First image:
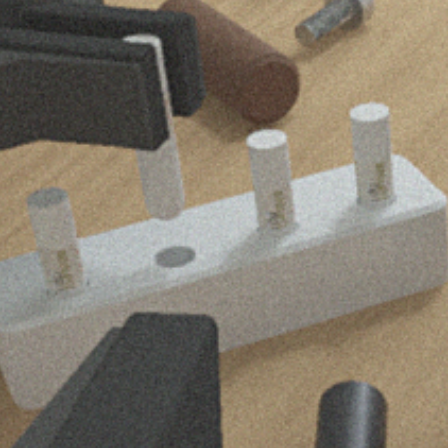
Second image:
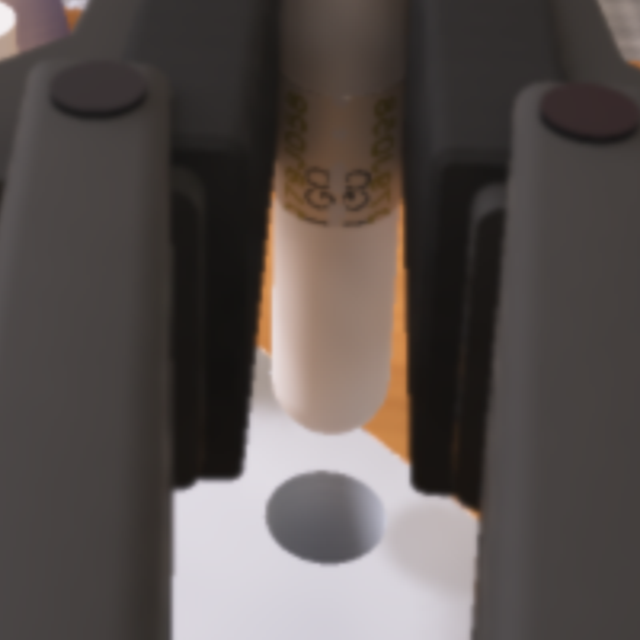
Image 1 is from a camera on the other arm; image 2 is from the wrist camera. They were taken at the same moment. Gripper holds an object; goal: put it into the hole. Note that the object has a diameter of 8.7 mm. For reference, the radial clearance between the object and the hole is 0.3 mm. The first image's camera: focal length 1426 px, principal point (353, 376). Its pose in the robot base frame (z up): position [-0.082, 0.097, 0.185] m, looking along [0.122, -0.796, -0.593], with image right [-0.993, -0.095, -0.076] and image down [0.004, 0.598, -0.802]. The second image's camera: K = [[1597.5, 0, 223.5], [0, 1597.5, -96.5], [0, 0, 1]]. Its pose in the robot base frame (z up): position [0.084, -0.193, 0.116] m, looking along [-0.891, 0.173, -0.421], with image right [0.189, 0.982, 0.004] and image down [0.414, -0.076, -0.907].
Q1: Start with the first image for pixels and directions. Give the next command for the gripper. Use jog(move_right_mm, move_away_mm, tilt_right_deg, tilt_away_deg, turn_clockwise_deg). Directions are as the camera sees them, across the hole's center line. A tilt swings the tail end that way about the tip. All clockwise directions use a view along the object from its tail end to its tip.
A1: jog(0.1, -0.1, 0, 0, 0)
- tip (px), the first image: (167, 218)
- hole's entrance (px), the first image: (175, 256)
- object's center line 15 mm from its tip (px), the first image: (157, 156)
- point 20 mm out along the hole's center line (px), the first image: (161, 177)
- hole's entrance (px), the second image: (325, 516)
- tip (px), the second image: (328, 417)
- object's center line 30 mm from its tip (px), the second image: (342, 66)
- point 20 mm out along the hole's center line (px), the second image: (334, 307)
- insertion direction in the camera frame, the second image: [0.00, 0.91, 0.42]
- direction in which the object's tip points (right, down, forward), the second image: [0.00, 0.91, 0.42]
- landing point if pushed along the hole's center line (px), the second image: (324, 517)
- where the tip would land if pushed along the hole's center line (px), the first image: (174, 256)
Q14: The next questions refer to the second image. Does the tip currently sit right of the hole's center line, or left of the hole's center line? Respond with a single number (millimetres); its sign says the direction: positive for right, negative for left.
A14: -0.1
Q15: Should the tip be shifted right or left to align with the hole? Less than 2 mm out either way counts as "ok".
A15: ok
